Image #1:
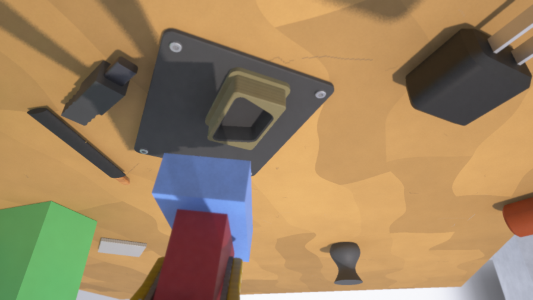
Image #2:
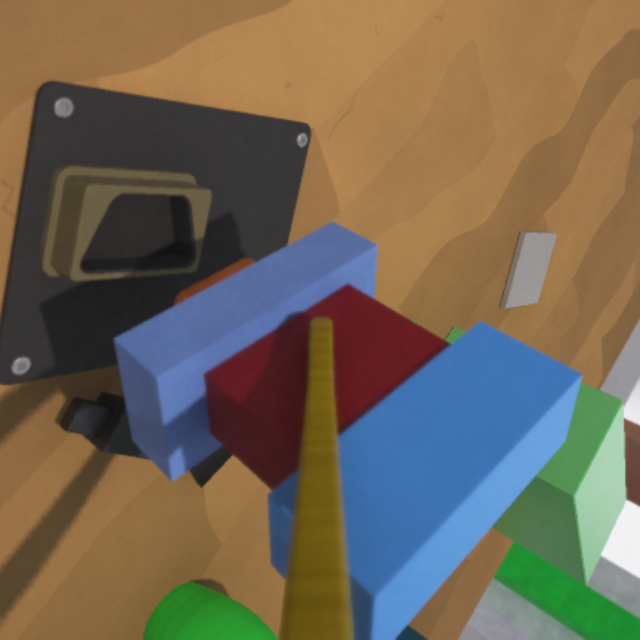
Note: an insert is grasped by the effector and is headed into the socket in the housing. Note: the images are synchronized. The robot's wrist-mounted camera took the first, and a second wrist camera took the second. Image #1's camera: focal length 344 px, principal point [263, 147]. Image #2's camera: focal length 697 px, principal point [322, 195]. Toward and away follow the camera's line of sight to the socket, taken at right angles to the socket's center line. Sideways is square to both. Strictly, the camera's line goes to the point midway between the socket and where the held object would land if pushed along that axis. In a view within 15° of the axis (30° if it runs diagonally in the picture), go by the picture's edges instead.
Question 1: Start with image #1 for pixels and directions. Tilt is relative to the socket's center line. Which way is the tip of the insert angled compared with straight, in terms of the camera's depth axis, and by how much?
Away from the camera, 2°
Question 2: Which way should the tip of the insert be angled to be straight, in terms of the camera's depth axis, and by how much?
Toward the camera, 2°
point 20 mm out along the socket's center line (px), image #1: [242, 164]
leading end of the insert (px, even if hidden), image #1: [220, 179]
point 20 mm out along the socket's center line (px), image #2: [198, 258]
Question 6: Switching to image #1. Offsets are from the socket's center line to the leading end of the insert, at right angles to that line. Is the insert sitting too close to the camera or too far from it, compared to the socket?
Too close
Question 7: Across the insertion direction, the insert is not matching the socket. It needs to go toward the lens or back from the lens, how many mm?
Back from the lens, 2.0 mm.
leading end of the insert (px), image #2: [215, 305]
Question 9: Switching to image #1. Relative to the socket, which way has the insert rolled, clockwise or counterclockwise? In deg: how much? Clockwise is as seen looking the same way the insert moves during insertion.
24 degrees counterclockwise
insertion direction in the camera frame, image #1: [0.01, -0.85, 0.53]
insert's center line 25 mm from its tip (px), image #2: [291, 360]
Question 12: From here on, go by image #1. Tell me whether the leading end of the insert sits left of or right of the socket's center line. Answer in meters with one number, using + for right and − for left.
-0.0084
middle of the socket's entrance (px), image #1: [244, 125]
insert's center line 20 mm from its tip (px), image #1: [210, 227]
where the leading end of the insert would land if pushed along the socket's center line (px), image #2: [143, 265]
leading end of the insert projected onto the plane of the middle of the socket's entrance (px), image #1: [225, 121]
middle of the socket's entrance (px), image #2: [147, 232]
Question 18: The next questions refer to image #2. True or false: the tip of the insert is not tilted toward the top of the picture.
False
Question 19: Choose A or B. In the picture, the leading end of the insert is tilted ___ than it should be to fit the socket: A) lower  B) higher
B
